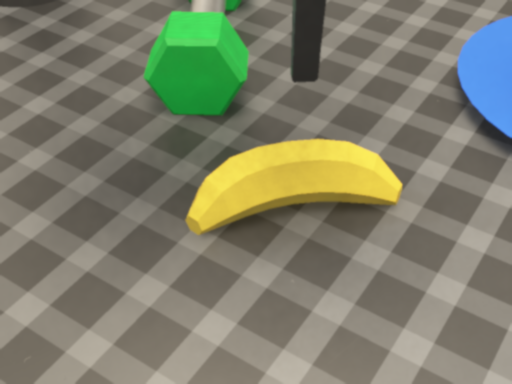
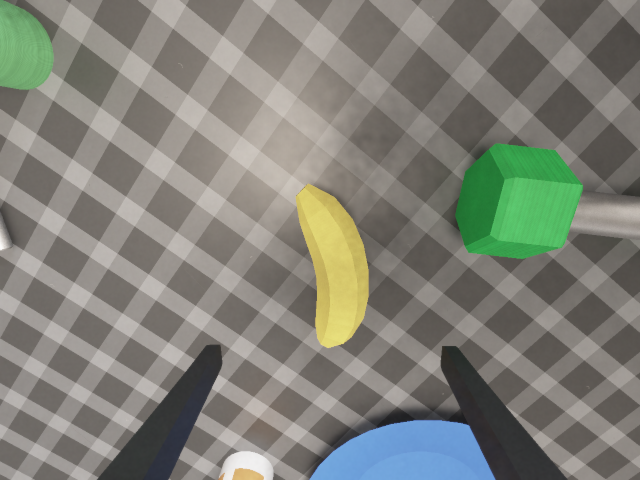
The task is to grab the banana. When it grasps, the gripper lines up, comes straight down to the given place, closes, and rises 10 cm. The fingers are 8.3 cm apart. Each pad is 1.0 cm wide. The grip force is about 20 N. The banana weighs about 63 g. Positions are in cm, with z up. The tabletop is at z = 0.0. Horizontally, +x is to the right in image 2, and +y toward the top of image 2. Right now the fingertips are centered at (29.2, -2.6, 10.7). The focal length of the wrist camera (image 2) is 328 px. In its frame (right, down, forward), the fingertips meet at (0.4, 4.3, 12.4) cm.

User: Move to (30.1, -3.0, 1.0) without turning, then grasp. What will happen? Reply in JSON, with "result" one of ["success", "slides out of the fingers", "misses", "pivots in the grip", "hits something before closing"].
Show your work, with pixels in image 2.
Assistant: Open fingertips: (280, 270) and (405, 270)
Their height above the table: 1.0 cm
Way in: clear.
The fingers overlap it by 2.0 cm from their tips.
Width at the pads: 3.5 cm
Once gripped, the pads press on it about 5° from head-on.
Weight: about 63 g
Center of mass: (335, 273), 0.4 cm horizontally from the middle of where it's gripped
The pads can hold that.
Answer: {"result": "success"}

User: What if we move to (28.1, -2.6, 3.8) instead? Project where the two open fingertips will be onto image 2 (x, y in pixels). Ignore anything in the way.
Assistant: (239, 281) and (382, 281)

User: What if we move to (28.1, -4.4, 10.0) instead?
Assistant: (202, 380) and (402, 382)

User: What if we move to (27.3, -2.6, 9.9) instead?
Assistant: (180, 342) and (386, 343)

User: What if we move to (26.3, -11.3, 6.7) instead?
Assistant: (205, 440) and (350, 442)
